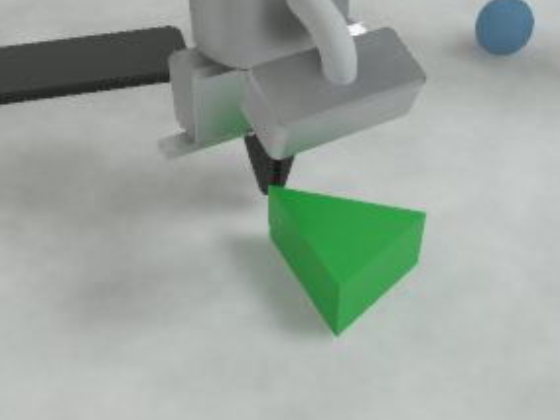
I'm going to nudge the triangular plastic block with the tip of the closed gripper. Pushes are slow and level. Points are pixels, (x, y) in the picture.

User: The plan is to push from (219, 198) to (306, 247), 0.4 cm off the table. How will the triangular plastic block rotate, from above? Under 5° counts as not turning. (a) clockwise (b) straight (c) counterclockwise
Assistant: b
